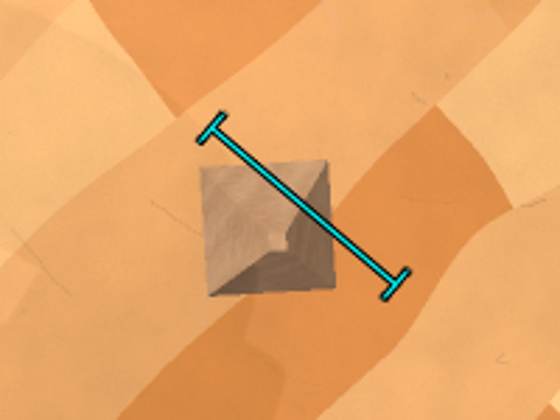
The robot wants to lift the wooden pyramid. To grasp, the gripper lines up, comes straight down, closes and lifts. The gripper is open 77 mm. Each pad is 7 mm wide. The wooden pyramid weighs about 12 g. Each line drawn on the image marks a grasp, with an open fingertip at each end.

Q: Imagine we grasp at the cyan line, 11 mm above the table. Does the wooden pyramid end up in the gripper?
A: No.
